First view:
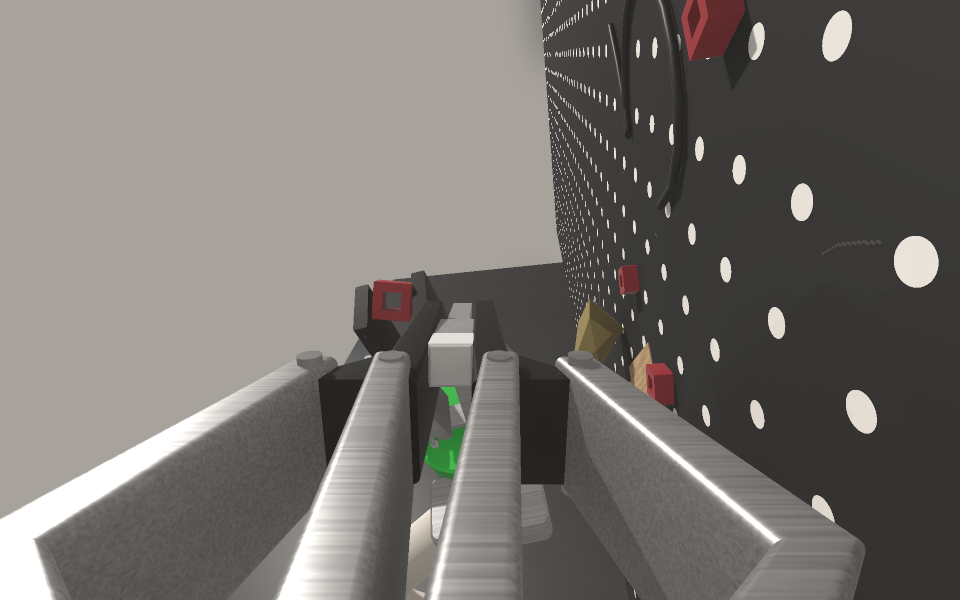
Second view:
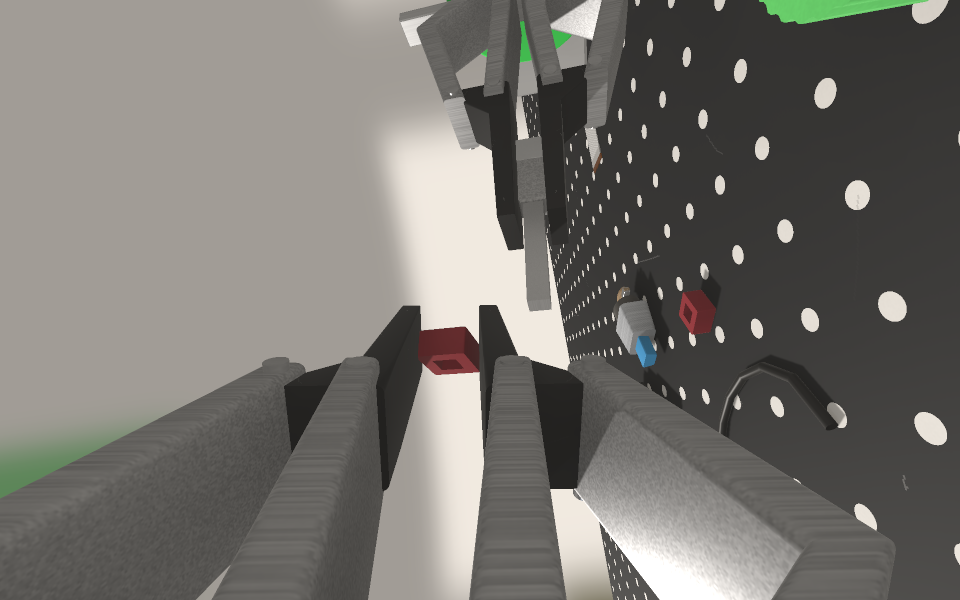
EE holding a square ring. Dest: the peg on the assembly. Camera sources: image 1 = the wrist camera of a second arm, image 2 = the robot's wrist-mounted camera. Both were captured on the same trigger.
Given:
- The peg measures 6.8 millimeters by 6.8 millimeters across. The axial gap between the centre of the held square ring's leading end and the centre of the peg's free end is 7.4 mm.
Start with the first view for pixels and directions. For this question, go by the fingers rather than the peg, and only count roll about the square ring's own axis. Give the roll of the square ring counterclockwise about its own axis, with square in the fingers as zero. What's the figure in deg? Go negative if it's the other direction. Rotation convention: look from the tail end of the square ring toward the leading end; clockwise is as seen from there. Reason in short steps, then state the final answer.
Across its leading end, its midline runs from (390, 320) to (392, 282)
Square in the fingers, that would run from (396, 320) to (386, 283)
So it's rolled about 19° counterclockwise
Answer: 19
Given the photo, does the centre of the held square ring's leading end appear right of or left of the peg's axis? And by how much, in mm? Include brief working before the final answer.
Leading end at (391, 301), peg at (462, 311)
Gap along the axis ≈ 7.4 mm
Pushed straight on, it lands at (387, 304)
Its miss has a component of 74.9 px left
Scale that way ≈ 2.67 px/mm
Offset = 74.9 / 2.67 = 28.1 mm
Answer: 28.1 mm left
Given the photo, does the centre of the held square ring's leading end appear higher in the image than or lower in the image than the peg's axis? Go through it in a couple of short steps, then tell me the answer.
Leading end at (391, 301), peg at (462, 311)
Gap along the axis ≈ 7.4 mm
Pushed straight on, it lands at (387, 304)
Its miss has a component of 7.2 px up in the image
Scale that way ≈ 2.63 px/mm
Offset = 7.2 / 2.63 = 2.7 mm
Answer: higher
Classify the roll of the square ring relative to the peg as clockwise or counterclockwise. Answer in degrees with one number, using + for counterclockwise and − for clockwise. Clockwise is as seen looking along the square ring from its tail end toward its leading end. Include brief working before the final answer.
Across its leading end, its midline runs from (390, 320) to (392, 282)
Matched to the peg, that would run from (392, 320) to (391, 282)
So it's rolled about 5° counterclockwise
Answer: 5
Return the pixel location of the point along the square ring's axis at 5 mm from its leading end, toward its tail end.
(393, 300)
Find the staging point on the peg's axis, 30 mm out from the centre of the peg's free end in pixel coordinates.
(465, 300)
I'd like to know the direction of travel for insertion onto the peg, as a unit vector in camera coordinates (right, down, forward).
[0.00, 0.15, -0.99]
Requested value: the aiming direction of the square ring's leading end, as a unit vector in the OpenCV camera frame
[0.03, 0.12, -0.99]
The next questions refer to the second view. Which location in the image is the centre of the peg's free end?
(539, 305)
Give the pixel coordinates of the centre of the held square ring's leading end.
(451, 338)
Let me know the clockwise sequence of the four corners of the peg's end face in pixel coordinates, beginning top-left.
(526, 301), (549, 298), (551, 309), (529, 311)
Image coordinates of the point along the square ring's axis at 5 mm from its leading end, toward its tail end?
(449, 353)
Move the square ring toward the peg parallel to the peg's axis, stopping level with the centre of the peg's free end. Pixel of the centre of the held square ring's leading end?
(452, 317)
